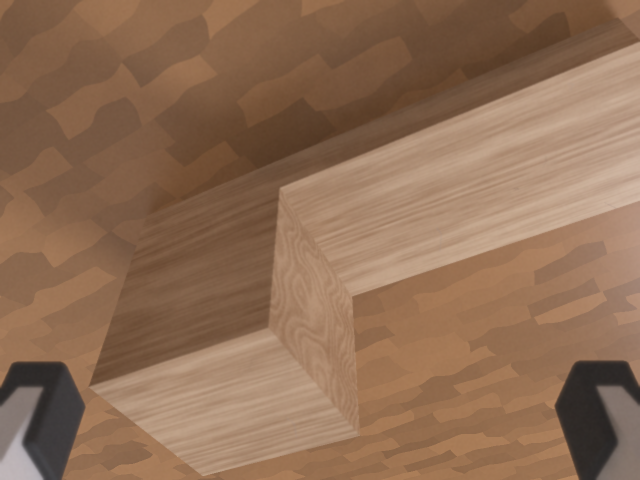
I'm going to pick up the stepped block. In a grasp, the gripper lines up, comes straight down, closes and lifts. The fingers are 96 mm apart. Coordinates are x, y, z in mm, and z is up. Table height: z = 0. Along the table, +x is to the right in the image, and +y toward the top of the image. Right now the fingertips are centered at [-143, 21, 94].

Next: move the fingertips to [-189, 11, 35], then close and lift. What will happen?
It slips out as the fingers close.

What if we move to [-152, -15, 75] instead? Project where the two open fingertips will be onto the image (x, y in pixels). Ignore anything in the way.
[101, 404] and [469, 404]

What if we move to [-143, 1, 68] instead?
[130, 344] and [509, 344]

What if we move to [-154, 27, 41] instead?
[94, 197] and [465, 196]

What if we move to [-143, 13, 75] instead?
[111, 333] and [527, 332]

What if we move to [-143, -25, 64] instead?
[152, 391] and [487, 391]

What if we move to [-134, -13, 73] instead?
[173, 392] and [541, 391]
